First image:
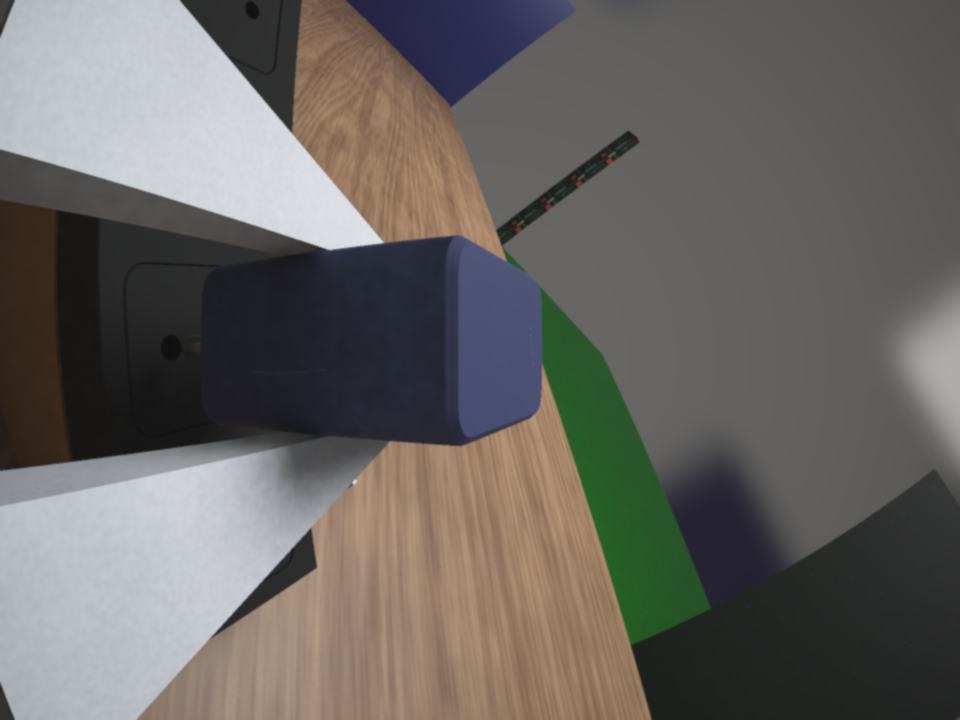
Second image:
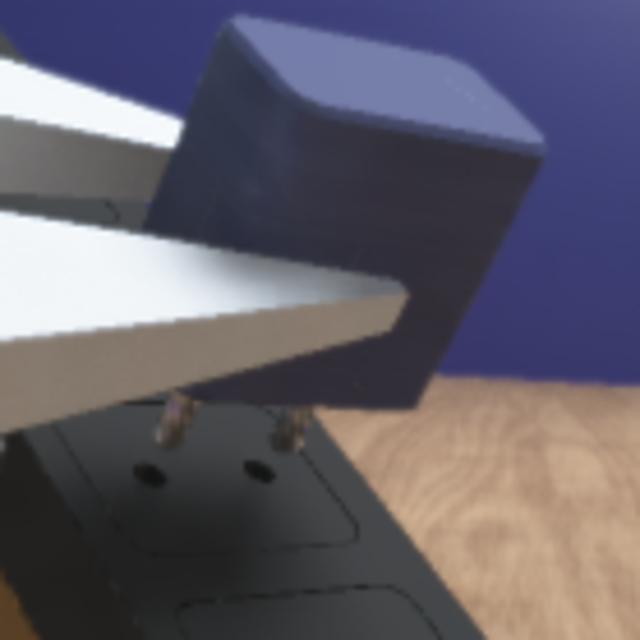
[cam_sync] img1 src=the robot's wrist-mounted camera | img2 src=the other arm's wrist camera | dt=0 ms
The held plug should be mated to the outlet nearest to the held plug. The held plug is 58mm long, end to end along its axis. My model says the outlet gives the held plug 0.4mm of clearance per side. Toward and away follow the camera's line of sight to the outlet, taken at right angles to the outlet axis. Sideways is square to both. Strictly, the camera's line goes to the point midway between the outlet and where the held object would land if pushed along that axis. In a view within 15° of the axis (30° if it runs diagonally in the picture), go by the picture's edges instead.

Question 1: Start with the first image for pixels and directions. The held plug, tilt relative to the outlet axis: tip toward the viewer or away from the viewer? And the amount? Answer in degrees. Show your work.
If it were straight, the held plug would be seen about 42° from end-on
It's seen about 42° from end-on
Its back end leans 42 - 42 = 0°
Final answer: 0 degrees
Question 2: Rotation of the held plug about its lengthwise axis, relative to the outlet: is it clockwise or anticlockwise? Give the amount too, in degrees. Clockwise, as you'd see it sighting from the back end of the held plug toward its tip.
Clockwise, 6 degrees
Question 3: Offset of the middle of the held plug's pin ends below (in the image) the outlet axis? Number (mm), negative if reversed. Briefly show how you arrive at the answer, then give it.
Tip at (226, 348), outlet at (207, 344)
Gap along the axis ≈ 6.1 mm
Pushed straight in, it lands at (207, 348)
Its miss has a component of 4.5 px toward the bottom of the picture
Scale that way ≈ 4.92 px/mm
Offset = 4.5 / 4.92 = 0.9 mm
Final answer: 0.9
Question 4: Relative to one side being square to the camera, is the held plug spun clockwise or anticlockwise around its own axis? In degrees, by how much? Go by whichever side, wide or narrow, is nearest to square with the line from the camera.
Clockwise, 2 degrees
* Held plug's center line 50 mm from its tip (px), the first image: (460, 344)
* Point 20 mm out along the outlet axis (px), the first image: (277, 342)
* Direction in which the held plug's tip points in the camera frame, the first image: [-0.94, 0.00, 0.35]
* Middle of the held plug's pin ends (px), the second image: (224, 444)
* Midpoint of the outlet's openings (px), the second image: (206, 473)
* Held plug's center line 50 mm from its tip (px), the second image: (368, 132)
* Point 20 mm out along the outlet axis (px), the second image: (259, 359)
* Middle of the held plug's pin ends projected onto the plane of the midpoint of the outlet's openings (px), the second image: (208, 477)
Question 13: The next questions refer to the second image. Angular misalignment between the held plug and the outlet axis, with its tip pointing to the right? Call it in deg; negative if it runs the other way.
0
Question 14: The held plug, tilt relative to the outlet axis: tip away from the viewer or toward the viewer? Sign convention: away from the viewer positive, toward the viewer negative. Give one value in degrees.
0
